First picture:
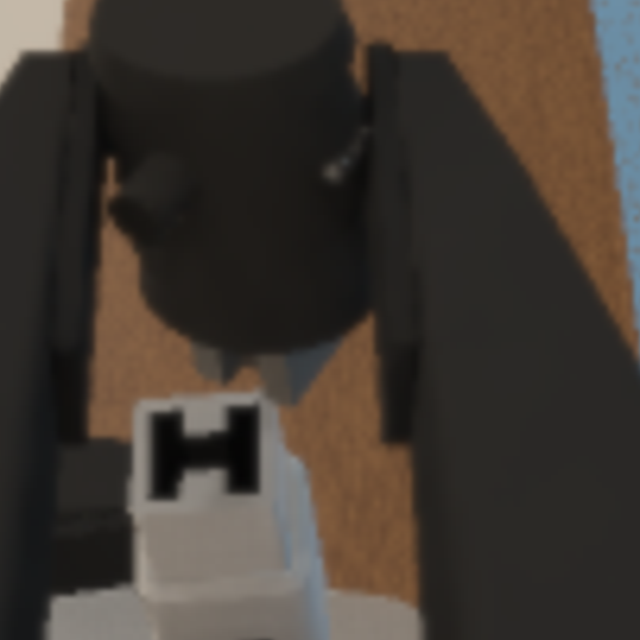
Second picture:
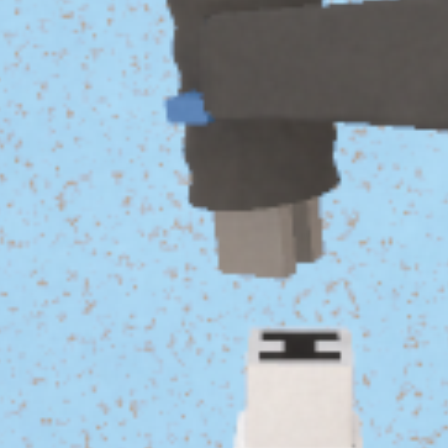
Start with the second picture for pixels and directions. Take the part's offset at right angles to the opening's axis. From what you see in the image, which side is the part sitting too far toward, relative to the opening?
The left
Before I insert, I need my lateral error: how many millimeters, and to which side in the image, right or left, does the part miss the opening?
3.3 mm, left
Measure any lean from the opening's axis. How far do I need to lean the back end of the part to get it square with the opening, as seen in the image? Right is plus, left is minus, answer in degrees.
5°
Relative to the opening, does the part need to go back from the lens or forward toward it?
Forward toward the lens, 6.8 mm.
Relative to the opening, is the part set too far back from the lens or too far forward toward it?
Too far back from the lens, 6.8 mm.
